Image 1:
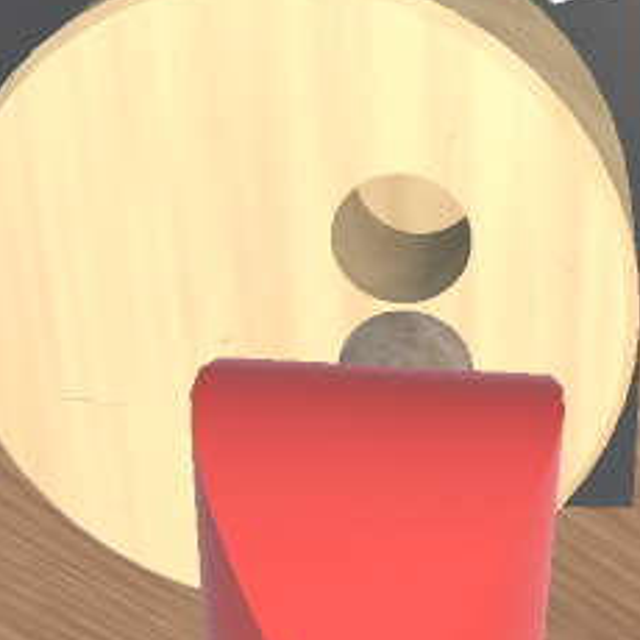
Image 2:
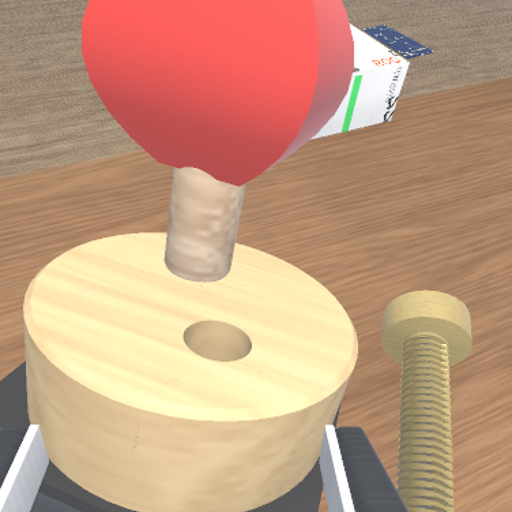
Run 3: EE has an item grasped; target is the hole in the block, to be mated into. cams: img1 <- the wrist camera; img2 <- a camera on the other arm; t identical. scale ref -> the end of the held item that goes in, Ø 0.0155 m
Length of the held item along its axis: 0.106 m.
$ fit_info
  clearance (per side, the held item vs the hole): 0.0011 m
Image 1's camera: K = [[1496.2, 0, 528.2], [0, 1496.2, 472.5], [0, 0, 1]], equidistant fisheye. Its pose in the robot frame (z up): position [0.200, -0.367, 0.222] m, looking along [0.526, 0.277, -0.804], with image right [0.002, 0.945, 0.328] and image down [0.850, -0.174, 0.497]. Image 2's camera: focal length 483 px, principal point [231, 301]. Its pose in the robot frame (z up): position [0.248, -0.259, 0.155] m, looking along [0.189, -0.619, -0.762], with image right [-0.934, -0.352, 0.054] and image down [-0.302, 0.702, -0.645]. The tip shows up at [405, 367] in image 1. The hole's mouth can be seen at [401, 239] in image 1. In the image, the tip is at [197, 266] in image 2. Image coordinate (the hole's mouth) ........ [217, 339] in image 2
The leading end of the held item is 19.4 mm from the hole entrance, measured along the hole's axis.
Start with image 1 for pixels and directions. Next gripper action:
Move the item 4.0 mm left and 7.0 mm closer to the camera. Then push it straight in.
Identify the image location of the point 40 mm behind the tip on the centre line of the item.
[377, 570]
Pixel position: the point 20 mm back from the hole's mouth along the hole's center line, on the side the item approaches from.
[383, 308]
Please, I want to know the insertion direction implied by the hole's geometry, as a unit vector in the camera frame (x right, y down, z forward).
[0.02, -0.52, 0.85]
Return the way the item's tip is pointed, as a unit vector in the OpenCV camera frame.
[-0.01, -0.53, 0.85]
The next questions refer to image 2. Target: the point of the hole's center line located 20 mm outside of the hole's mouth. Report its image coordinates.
[231, 270]
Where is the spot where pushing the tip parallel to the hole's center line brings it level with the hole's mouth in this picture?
[186, 334]
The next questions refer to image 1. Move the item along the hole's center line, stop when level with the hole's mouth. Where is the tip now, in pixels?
[420, 296]
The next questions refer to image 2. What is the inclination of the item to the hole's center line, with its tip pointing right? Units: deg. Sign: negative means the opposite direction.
1
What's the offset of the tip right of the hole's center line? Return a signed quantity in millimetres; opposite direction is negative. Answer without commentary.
-8.1
